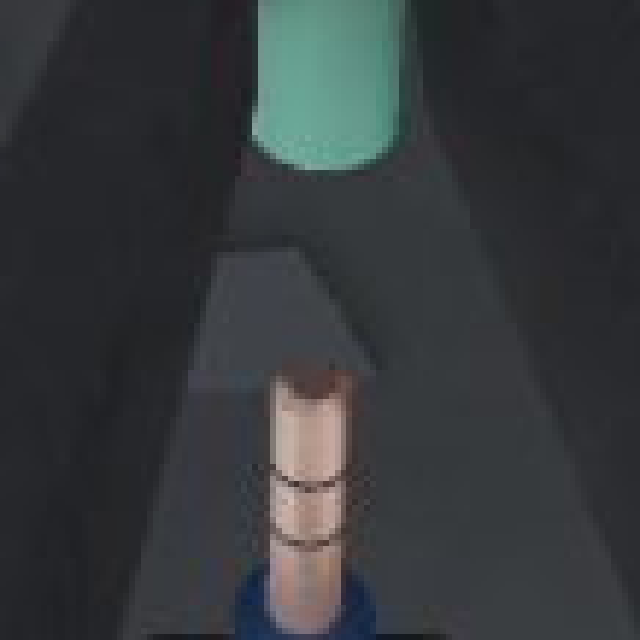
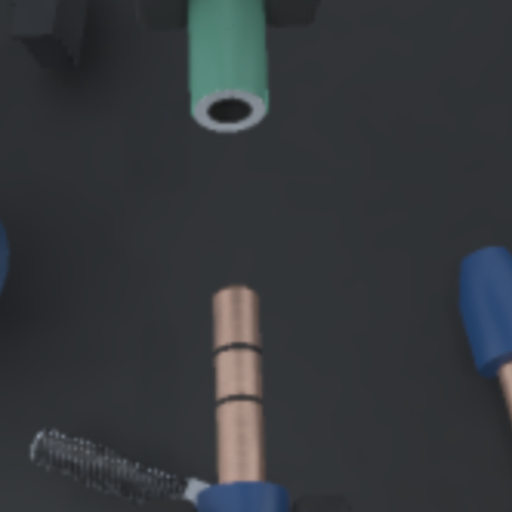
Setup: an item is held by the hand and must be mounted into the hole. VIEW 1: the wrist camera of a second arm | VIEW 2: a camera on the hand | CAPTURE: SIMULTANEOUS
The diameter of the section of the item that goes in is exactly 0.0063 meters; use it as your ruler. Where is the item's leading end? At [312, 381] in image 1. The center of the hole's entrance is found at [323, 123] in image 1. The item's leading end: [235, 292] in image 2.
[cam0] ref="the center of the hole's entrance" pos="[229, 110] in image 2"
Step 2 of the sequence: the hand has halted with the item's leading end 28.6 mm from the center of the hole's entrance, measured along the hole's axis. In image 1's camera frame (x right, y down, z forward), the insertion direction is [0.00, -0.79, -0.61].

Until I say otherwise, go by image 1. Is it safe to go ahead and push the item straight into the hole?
Yes. It's lined up and straight, so push it straight in.
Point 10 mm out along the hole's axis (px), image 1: [319, 218]
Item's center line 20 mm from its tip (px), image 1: [306, 539]
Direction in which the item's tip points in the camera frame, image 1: [0.00, -0.79, -0.61]
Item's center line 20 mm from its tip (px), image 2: [240, 426]
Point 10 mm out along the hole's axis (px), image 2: [231, 173]
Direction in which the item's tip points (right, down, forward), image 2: [-0.02, -0.97, 0.23]
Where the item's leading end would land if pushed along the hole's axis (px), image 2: [229, 110]
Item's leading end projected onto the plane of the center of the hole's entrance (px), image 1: [323, 123]
